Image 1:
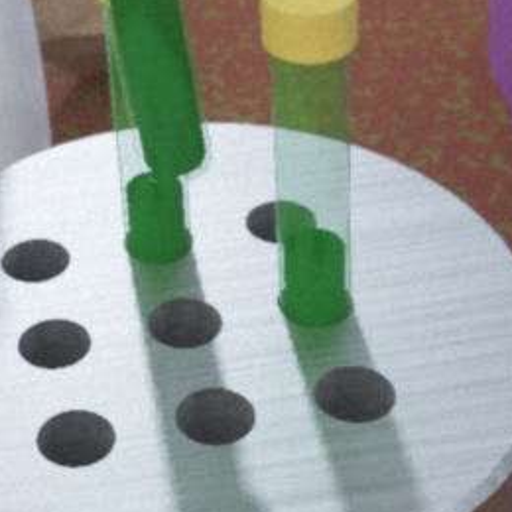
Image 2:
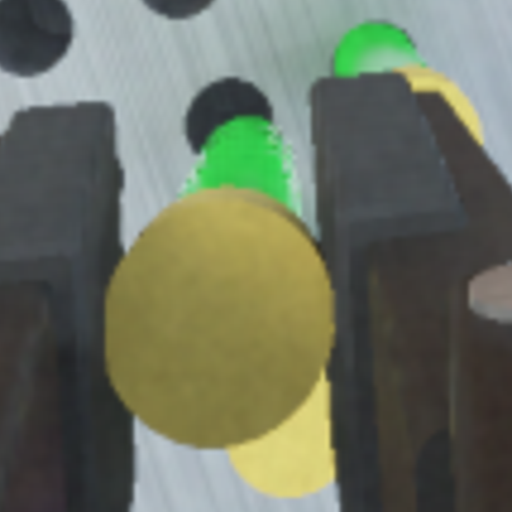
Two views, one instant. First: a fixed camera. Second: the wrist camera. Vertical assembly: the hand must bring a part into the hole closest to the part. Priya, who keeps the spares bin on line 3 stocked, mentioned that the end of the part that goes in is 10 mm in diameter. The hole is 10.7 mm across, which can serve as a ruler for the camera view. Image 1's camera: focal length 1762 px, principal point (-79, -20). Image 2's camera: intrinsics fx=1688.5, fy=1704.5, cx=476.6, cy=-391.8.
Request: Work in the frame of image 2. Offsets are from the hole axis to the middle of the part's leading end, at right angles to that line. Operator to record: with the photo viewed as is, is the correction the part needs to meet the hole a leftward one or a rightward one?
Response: Leftward
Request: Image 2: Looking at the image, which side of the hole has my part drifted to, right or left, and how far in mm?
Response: Right, 2.1 mm
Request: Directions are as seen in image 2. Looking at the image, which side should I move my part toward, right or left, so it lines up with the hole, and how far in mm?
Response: Left, 2.1 mm
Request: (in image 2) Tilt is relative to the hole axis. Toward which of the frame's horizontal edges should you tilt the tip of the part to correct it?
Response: Toward the top edge
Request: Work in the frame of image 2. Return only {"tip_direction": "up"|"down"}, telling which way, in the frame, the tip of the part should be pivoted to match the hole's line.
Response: {"tip_direction": "up"}
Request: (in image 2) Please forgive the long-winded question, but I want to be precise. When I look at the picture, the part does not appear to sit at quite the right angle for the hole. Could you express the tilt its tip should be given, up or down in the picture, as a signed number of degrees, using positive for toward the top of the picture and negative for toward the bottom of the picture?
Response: +6°
